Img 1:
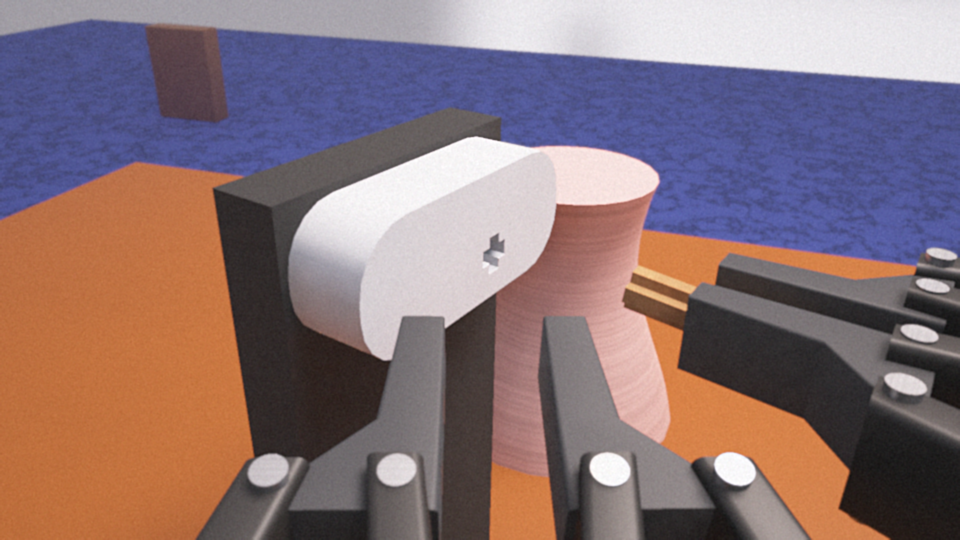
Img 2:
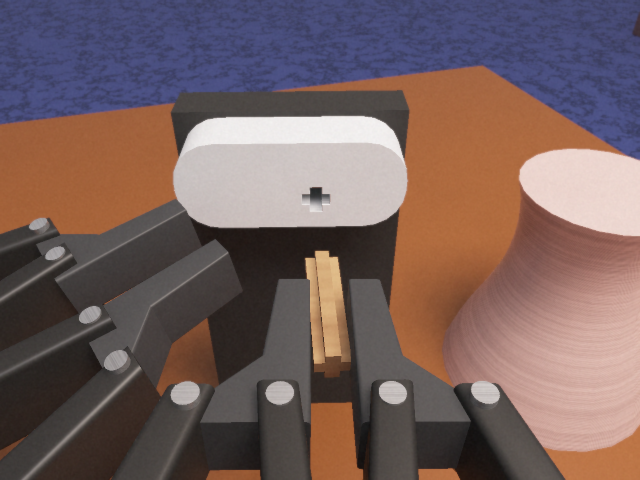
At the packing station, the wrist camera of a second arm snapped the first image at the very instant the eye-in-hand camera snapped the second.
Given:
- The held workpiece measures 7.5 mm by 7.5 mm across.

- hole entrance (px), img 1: [494, 253]
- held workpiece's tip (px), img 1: [630, 286]
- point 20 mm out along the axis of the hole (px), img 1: [583, 280]
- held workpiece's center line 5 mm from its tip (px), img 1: [656, 296]
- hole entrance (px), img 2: [315, 199]
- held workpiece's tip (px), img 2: [321, 262]
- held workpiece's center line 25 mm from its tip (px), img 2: [331, 350]
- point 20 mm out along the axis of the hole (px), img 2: [316, 242]
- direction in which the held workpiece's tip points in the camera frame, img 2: [-0.08, -0.69, 0.72]
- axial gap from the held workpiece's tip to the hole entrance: 28.9 mm
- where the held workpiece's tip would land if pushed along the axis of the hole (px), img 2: [319, 196]
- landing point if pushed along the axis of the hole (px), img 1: [496, 246]

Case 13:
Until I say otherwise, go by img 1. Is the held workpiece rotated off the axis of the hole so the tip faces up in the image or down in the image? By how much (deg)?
up, 5°

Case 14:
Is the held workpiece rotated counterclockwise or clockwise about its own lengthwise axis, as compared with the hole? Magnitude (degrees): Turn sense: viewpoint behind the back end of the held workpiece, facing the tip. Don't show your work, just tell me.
clockwise, 1°

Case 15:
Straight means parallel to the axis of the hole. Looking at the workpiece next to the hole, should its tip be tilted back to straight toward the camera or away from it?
Its tip should be tilted back away from the camera.

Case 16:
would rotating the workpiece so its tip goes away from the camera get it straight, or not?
yes

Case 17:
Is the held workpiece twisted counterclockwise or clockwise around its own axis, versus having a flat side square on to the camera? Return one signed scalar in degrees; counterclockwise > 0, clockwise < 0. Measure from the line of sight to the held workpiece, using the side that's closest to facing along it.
+29

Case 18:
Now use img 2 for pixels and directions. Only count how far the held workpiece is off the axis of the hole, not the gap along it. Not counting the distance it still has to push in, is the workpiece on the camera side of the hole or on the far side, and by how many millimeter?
On the camera side, 1.0 mm.

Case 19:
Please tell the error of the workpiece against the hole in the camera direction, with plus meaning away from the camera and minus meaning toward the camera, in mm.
-1.0 mm
